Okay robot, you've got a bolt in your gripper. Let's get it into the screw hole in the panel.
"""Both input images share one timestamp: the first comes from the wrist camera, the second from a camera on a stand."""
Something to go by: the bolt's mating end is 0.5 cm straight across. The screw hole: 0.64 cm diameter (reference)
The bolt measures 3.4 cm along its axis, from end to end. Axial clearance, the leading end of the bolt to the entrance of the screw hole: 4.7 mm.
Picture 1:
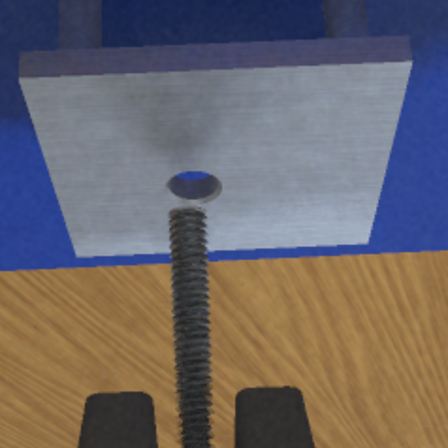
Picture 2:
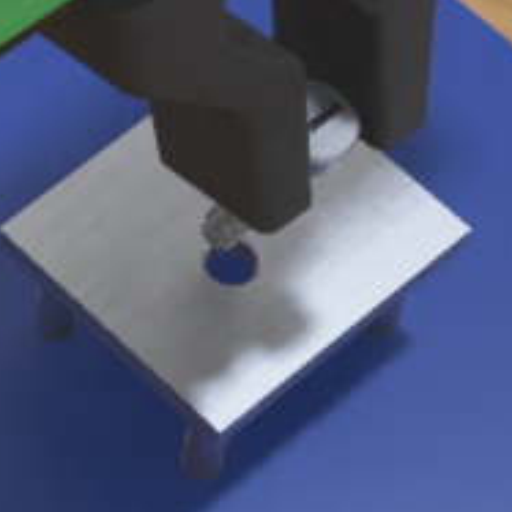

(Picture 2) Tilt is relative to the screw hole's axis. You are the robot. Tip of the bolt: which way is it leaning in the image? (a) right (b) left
b
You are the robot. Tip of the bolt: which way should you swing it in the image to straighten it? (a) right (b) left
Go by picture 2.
a
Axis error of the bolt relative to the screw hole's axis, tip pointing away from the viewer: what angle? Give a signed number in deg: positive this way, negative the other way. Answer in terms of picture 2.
10.5
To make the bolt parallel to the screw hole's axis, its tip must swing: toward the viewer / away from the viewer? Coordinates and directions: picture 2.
Toward
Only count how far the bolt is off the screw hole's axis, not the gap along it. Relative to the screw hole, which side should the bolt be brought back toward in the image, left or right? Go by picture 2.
Right
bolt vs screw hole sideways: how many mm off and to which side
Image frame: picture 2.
2.1 mm, left
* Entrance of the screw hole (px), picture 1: [193, 188]
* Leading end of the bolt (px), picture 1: [187, 211]
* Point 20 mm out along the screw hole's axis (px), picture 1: [198, 328]
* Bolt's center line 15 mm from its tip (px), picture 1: [191, 330]
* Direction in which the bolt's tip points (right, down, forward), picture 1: [-0.04, -1.00, 0.09]
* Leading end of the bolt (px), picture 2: [219, 230]
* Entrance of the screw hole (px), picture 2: [232, 260]
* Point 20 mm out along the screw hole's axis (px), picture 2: [252, 163]
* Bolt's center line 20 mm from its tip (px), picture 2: [275, 169]
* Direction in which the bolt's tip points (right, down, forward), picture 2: [-0.21, 0.28, 0.94]
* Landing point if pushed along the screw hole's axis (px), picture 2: [215, 253]
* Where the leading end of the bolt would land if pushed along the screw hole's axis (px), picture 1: [186, 179]
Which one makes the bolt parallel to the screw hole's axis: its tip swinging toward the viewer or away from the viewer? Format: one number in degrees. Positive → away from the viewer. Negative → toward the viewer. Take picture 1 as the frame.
17.1
